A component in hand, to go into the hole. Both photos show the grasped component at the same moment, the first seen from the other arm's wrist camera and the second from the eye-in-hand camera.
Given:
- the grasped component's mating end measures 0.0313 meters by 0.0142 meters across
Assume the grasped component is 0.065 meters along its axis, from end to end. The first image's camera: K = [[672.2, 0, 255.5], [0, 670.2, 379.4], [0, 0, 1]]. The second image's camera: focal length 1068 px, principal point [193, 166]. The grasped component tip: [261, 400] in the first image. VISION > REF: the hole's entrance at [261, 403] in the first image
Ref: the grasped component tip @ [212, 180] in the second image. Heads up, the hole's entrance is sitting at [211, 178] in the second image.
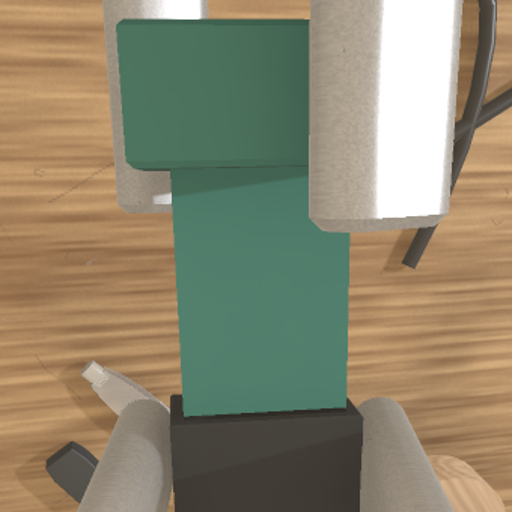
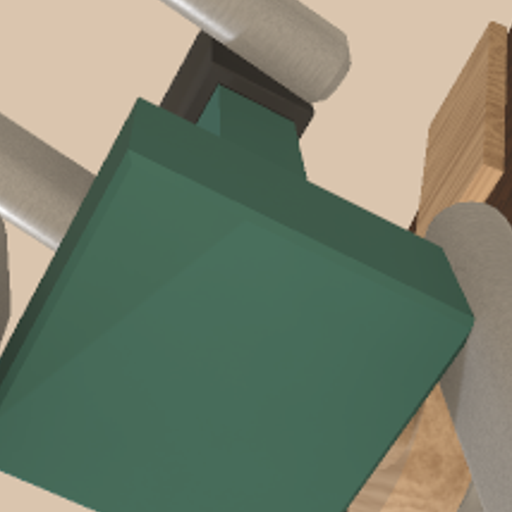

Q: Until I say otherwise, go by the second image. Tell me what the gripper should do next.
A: It's lined up and straight, so guide it straight in.
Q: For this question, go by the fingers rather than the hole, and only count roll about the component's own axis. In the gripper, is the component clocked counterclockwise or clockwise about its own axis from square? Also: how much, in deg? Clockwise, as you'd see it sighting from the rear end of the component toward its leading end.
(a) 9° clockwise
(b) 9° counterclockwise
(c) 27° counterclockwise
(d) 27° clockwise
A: d
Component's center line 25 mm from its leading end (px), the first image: [259, 275]
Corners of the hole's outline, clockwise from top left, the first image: [182, 396], [330, 389], [347, 411], [183, 420]
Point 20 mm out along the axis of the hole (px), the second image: [212, 227]
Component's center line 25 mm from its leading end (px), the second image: [212, 244]
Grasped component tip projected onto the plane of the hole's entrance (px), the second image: [212, 178]
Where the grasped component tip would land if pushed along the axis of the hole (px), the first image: [261, 403]
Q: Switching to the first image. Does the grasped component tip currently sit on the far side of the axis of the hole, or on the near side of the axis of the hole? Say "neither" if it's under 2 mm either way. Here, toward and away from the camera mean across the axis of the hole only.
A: neither
